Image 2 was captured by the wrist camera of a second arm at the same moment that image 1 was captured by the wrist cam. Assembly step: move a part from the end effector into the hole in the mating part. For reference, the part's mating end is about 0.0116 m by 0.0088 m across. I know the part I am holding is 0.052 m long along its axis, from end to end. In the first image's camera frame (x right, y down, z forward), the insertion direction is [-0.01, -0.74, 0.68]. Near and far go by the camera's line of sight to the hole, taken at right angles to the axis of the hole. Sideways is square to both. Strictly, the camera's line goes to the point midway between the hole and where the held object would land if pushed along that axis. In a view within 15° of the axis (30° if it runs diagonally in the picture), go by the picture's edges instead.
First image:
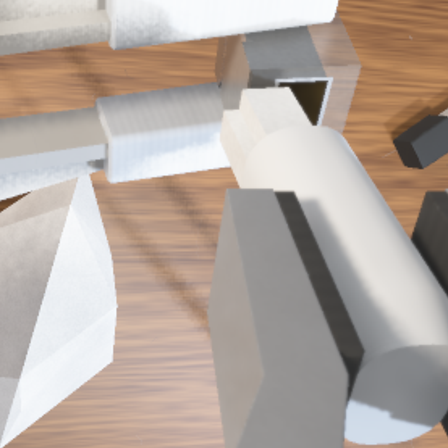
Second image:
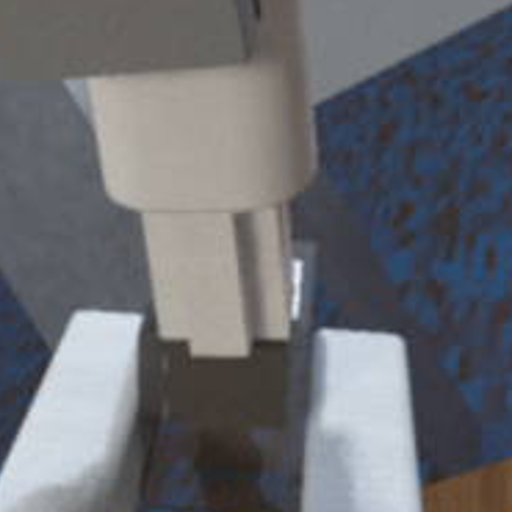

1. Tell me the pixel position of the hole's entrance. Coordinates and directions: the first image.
(296, 114)
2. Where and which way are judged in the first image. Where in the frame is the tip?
(258, 122)
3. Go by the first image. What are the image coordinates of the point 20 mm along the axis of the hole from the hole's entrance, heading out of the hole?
(328, 211)
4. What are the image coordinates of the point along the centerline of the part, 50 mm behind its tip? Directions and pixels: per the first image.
(395, 385)
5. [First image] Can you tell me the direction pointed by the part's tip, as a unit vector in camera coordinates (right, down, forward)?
[-0.08, -0.64, 0.76]
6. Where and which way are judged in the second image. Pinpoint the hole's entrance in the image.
(232, 284)
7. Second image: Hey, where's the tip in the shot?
(230, 316)
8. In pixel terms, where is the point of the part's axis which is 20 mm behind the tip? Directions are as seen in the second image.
(206, 121)
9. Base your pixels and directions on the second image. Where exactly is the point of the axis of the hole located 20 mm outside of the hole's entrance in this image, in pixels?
(236, 107)
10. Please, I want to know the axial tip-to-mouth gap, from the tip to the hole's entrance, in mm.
1.1 mm
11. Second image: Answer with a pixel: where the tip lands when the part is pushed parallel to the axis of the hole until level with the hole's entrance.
(230, 325)
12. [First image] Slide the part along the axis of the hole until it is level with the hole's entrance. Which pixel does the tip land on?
(257, 118)
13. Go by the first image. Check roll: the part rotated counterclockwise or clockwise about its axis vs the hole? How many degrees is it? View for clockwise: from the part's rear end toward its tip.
Clockwise, 3°
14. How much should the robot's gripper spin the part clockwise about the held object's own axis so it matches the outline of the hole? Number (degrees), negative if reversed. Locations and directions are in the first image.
-3
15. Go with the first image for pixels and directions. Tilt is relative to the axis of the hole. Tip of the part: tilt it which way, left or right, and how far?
7° to the right
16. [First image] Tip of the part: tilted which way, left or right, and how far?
7° to the left
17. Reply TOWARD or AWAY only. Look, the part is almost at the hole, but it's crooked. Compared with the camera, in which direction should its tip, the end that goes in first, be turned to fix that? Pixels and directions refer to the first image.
TOWARD
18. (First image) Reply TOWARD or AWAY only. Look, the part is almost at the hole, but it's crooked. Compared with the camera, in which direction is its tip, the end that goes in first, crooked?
AWAY
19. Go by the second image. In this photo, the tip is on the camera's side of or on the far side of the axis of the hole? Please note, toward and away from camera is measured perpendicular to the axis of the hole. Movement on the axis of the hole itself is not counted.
Camera's side
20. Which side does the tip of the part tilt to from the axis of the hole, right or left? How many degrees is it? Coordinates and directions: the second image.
Right, 7°
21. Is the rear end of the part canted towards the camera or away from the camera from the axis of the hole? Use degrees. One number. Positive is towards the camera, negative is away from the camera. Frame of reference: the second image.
-5
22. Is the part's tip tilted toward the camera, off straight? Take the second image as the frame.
Yes.
